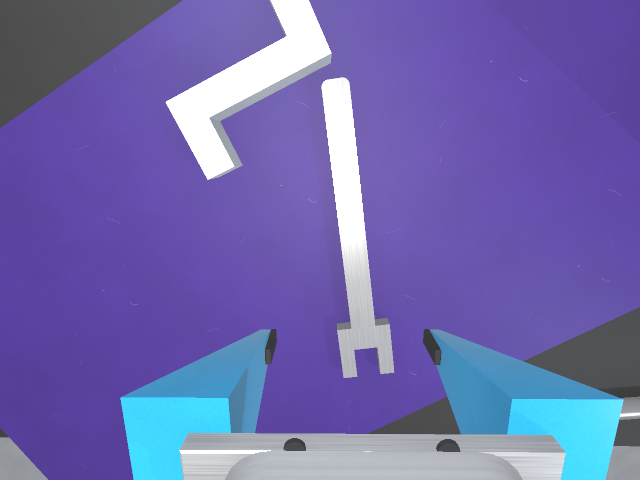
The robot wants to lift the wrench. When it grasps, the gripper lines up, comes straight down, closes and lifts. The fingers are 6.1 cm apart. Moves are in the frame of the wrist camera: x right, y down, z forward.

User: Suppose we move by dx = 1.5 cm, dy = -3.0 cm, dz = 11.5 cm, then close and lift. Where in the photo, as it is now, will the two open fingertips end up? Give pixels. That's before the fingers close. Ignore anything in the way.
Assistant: [315, 253] and [398, 253]

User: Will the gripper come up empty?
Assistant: Yes.
